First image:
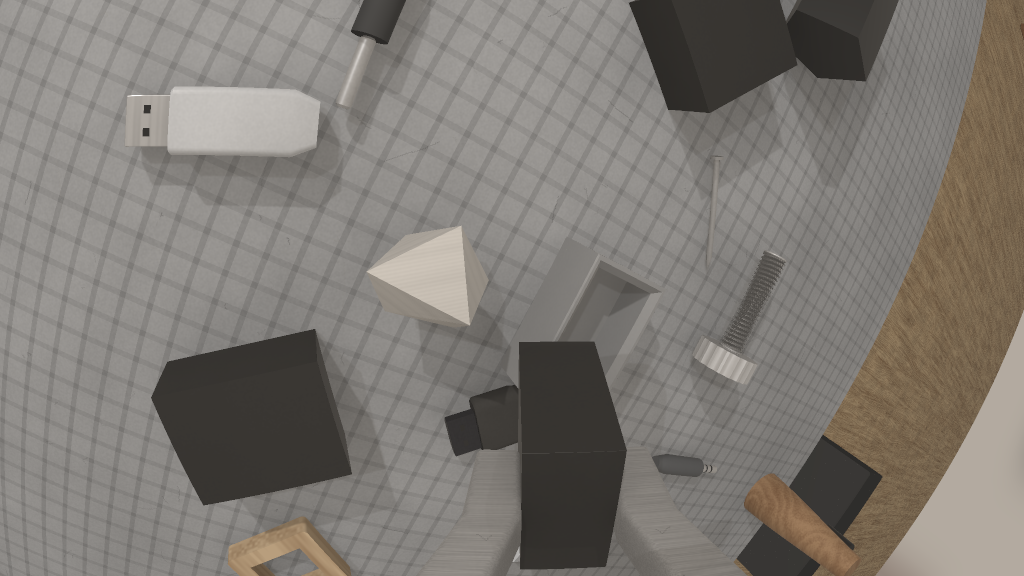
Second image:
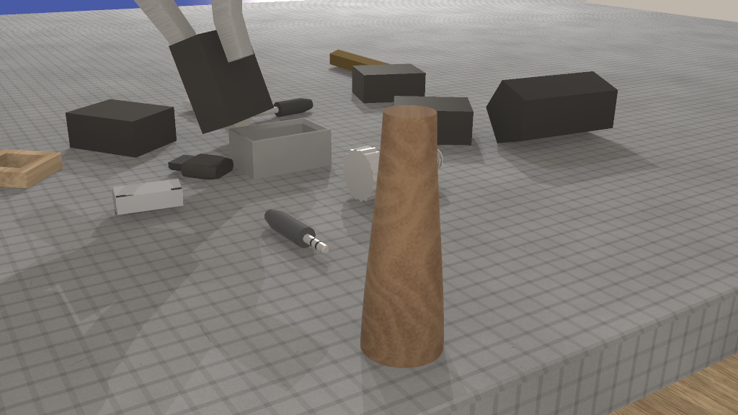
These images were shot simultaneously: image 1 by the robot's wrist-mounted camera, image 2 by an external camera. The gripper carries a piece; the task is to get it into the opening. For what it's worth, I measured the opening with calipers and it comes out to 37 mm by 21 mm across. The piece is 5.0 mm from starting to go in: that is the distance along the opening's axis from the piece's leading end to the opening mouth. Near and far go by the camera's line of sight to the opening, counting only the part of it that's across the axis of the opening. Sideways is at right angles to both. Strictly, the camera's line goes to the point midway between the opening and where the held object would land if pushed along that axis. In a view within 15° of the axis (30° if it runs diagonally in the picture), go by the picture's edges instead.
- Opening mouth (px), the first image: [598, 341]
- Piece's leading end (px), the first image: [554, 398]
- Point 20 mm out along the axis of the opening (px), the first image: [637, 373]
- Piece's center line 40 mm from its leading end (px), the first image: [567, 504]
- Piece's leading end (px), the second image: [239, 120]
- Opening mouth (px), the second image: [279, 128]
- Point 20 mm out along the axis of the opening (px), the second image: [278, 89]
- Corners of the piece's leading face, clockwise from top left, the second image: [202, 134], [245, 116], [274, 107], [232, 125]
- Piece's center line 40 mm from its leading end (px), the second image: [210, 42]
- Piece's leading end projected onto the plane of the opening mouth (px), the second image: [239, 130]
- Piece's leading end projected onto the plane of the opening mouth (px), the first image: [546, 390]
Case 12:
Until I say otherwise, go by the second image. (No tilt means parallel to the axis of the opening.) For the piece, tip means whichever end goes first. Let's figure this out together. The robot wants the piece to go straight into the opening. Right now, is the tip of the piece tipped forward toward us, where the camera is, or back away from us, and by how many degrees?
Forward toward us, 11 degrees.
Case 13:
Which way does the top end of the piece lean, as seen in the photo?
Left
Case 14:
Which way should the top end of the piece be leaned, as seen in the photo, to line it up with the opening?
Right
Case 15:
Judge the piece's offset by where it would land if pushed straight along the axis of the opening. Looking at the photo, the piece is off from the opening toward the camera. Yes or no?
Yes
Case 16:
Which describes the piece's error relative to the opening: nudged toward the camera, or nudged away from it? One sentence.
It's nudged toward the camera.
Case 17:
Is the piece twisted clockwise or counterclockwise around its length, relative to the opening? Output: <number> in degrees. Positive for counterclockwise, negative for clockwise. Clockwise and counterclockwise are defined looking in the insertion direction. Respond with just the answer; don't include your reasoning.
29
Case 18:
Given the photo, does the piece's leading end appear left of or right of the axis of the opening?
Left
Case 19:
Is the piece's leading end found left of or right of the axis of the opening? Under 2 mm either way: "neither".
Left
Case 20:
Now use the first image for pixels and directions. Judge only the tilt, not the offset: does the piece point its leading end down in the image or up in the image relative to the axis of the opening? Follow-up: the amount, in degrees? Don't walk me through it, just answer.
Up, 17°
